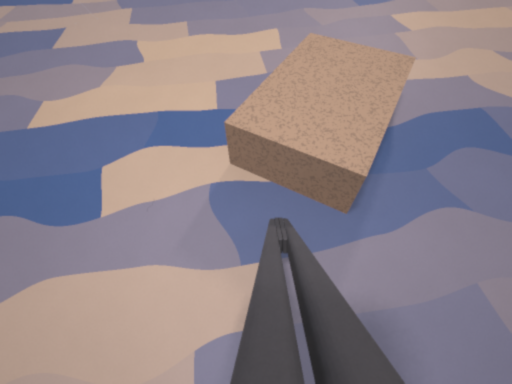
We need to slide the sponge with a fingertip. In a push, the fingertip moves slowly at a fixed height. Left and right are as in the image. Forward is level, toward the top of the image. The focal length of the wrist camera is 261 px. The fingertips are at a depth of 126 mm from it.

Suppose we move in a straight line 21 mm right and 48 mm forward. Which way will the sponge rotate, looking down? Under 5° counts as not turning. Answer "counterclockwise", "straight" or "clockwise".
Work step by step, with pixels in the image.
The push goes from (278, 223) to (310, 150).
In the image, it goes mostly up.
The center of mass is at (325, 108). Projected to the push's height, it's at (322, 123).
The push's line passes through the center of mass.
Pushing up, through the center of mass, slides it with almost no turn.
Answer: straight
